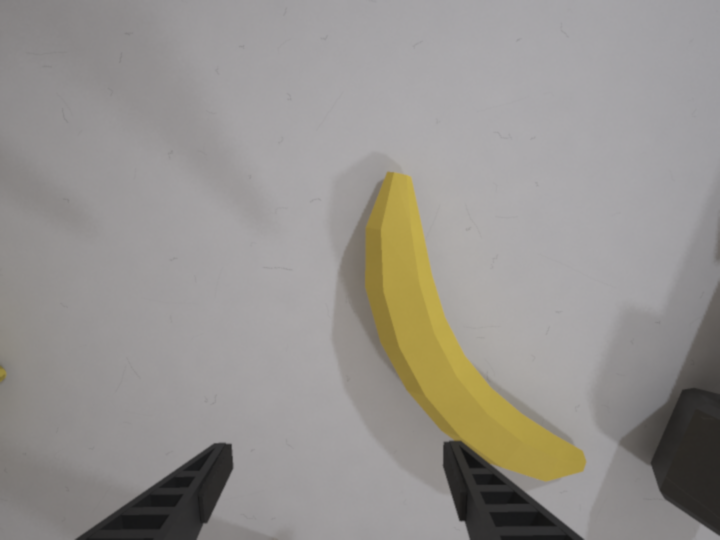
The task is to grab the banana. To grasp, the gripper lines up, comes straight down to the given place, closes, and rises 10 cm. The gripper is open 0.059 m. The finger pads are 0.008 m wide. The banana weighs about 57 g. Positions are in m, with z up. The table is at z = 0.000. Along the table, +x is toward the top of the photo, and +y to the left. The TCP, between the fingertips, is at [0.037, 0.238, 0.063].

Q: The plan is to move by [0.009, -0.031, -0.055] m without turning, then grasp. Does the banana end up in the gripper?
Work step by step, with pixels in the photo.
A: Open fingertips: [348, 350] and [491, 349]
Their height above the table: 0.008 m
Way in: clear.
The fingers overlap it by 0.016 m from their tips.
Width at the pads: 0.034 m
Once gripped, the pads press on it about 15° from head-on.
Weight: about 57 g
Center of mass: [450, 362], 0.009 m horizontally from the middle of where it's gripped
The pads can hold that.
Answer: Yes
